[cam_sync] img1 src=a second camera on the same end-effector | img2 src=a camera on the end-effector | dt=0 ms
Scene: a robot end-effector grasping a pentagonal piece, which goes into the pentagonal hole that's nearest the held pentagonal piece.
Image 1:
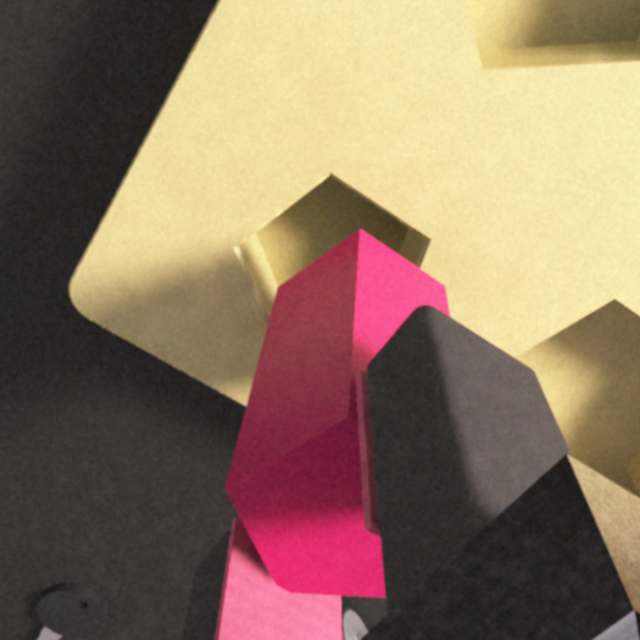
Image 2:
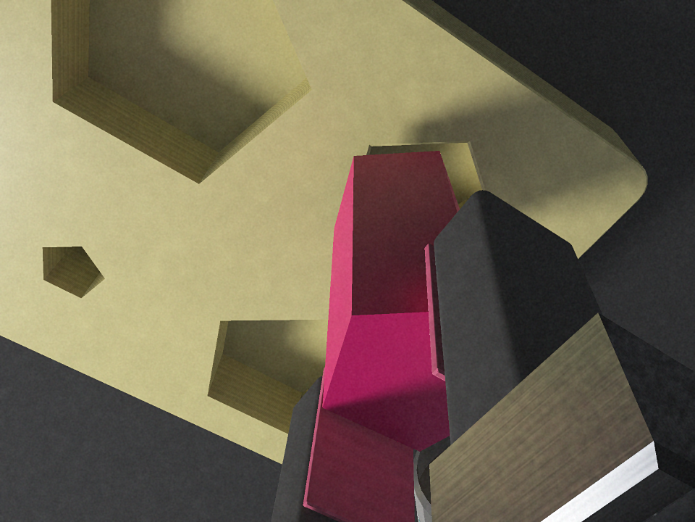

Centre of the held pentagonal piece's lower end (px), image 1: (360, 310)
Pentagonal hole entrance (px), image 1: (331, 272)
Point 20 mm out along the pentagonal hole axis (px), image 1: (332, 316)
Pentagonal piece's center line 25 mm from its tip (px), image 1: (356, 375)
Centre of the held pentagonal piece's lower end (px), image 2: (398, 205)
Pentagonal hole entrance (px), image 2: (419, 204)
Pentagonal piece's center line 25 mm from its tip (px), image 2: (404, 258)
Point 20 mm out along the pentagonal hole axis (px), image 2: (421, 242)
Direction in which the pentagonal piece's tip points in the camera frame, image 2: [0.01, -0.54, 0.84]
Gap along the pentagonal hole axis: 9 mm
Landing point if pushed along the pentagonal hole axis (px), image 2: (398, 189)
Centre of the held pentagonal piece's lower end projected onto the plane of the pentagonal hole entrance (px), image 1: (358, 291)
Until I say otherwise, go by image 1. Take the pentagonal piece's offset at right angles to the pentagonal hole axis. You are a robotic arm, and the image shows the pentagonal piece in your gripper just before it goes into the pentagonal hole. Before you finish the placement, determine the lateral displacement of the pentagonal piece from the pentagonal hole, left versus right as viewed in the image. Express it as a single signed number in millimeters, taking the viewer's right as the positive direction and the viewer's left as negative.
+6 mm
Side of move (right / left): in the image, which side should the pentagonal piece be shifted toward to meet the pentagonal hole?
Left
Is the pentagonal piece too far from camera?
Yes
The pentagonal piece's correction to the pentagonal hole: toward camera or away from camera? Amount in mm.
Toward camera, 5 mm.
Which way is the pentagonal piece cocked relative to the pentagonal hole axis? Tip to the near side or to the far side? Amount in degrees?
0°
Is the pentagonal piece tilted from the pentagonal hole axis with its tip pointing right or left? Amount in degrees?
3° right
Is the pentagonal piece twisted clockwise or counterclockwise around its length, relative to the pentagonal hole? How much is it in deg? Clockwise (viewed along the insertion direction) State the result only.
0°
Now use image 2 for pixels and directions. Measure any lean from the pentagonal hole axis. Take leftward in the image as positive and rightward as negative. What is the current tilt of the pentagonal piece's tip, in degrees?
3°
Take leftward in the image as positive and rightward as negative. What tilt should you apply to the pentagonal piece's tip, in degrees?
-3°
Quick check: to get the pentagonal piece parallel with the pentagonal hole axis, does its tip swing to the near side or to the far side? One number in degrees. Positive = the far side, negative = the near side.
0
